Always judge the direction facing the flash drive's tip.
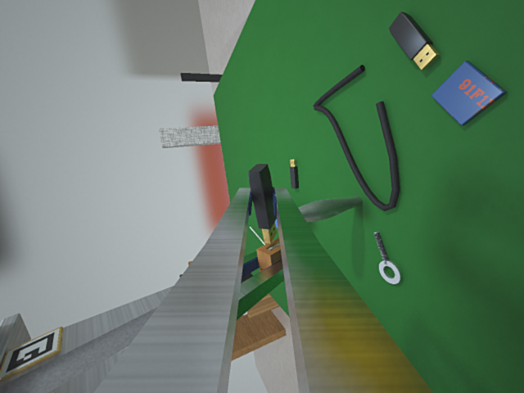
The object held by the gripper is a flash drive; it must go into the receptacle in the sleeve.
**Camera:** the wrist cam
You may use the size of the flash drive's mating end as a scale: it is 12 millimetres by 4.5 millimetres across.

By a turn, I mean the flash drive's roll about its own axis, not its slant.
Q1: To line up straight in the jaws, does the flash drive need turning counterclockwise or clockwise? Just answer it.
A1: Clockwise
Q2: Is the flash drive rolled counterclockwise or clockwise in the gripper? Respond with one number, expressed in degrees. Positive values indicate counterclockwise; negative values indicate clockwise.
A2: 22
